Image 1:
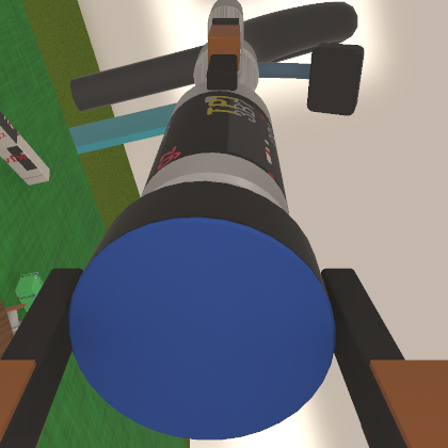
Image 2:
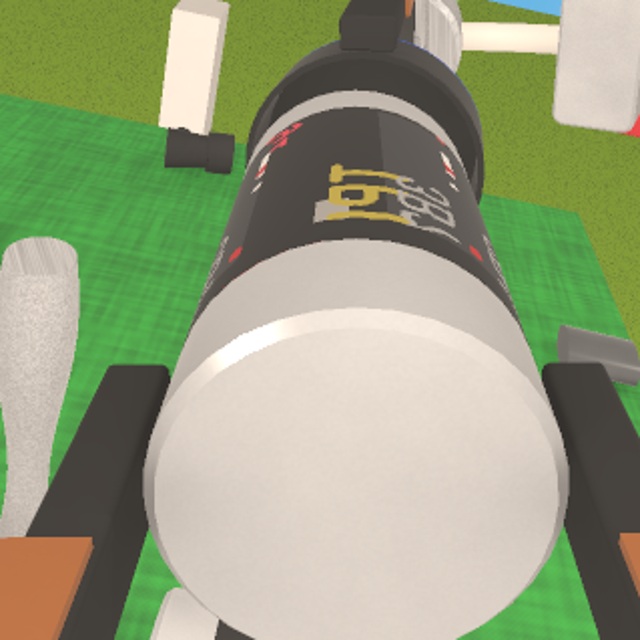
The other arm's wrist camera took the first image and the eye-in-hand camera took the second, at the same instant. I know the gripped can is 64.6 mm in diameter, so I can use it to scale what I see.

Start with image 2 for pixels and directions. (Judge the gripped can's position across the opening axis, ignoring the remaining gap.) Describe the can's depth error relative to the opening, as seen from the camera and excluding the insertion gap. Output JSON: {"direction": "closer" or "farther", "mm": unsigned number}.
{"direction": "closer", "mm": 1}
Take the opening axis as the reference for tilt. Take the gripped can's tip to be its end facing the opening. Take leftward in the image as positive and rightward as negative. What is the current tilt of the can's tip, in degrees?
7°
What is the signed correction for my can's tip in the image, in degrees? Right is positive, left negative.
7°
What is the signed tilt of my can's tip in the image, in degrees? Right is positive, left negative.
-7°
